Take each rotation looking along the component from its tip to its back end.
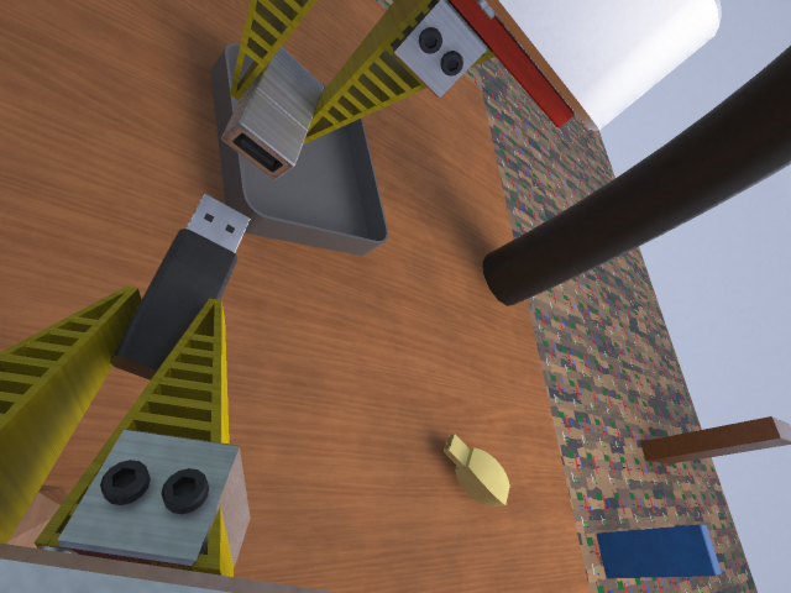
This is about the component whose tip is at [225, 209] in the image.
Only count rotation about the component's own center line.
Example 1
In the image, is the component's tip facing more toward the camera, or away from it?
away
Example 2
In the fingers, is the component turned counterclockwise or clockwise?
counterclockwise
